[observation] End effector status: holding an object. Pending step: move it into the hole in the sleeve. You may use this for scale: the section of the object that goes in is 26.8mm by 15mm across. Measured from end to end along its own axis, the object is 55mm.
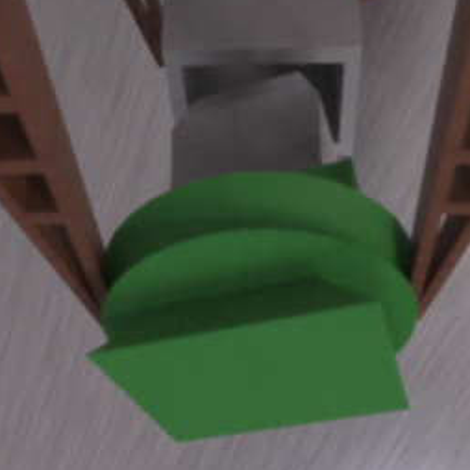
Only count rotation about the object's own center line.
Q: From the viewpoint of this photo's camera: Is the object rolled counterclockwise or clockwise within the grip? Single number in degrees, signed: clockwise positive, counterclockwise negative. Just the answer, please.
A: -16
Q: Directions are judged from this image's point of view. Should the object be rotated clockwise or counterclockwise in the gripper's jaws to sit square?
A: Clockwise
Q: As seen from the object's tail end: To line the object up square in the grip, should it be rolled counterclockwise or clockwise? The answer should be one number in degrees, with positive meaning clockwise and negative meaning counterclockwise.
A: +16
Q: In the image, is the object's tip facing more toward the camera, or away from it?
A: Away
